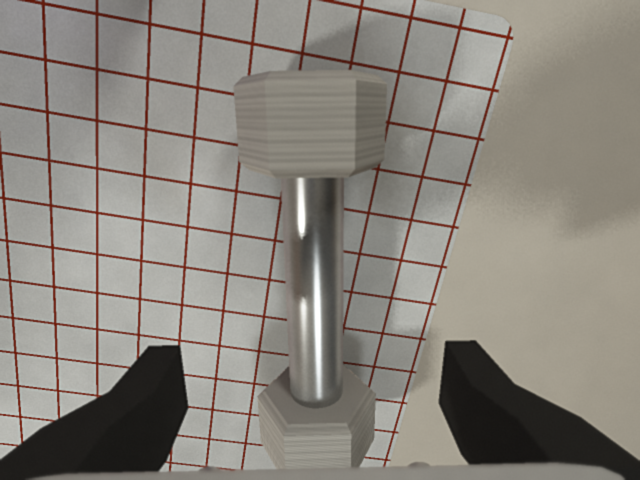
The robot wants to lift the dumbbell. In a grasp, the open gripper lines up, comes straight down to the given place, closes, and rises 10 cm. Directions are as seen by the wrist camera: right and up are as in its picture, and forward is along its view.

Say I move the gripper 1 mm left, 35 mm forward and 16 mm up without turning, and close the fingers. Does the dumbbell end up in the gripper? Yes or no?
No

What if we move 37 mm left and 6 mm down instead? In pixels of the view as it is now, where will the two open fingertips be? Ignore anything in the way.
[61, 397] and [319, 392]
